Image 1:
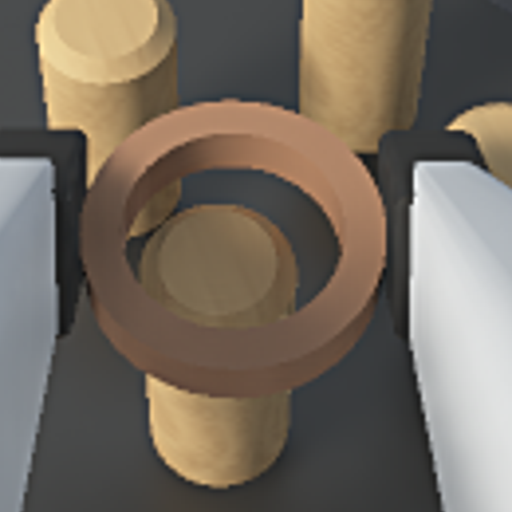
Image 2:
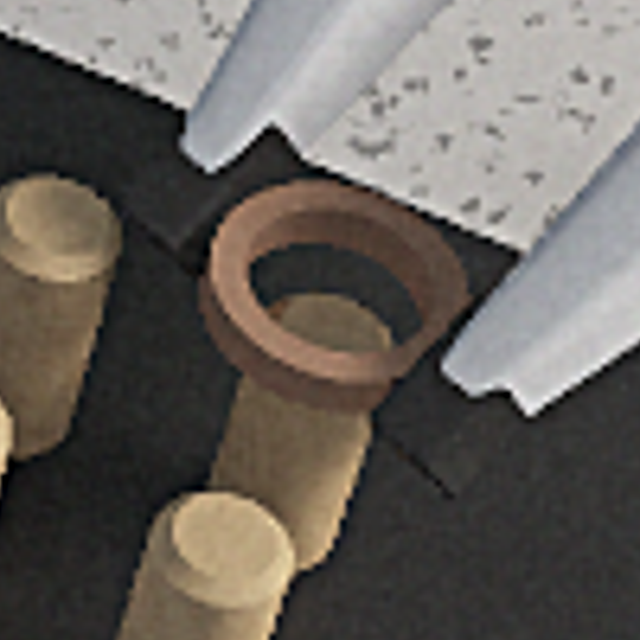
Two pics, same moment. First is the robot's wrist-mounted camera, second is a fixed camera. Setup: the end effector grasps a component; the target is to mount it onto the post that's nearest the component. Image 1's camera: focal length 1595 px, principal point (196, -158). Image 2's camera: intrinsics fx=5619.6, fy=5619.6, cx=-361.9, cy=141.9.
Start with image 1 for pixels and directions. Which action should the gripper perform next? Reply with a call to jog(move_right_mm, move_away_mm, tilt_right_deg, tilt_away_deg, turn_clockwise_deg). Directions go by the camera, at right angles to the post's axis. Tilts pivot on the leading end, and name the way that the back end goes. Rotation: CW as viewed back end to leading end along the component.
jog(-1.5, 0.7, 0, 0, 0)
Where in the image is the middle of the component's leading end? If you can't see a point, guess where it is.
(232, 258)
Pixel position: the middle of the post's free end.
(218, 261)
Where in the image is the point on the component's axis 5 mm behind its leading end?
(232, 230)
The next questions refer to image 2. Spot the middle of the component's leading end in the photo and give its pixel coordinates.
(328, 314)
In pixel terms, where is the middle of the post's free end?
(331, 334)
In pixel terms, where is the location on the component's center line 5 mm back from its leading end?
(338, 285)
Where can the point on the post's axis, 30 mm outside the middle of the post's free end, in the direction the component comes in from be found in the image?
(391, 155)
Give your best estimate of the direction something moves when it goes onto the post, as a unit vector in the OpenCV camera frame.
[-0.13, 0.67, 0.73]
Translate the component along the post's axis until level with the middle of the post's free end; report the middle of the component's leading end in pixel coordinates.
(325, 323)
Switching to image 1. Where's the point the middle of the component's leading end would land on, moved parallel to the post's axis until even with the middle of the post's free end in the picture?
(232, 267)
